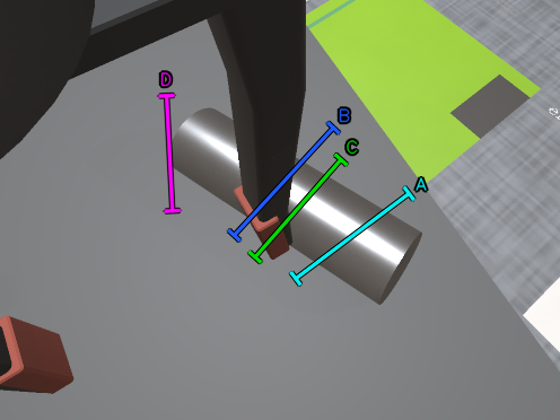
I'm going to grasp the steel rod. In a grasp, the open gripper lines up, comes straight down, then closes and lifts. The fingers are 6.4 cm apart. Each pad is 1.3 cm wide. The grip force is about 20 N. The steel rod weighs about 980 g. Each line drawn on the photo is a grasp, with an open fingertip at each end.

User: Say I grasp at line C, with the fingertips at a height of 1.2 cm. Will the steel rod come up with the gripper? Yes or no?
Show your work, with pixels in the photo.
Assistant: Open fingertips: [255, 257] and [340, 159]
Way in: clear.
The fingers overlap it by 2.4 cm from their tips.
Width at the pads: 3.6 cm
Once gripped, the pads press on it head-on.
Weight: about 980 g
Center of mass: [291, 199], 0.3 cm horizontally from the middle of where it's gripped
The pads can hold that.
Answer: Yes
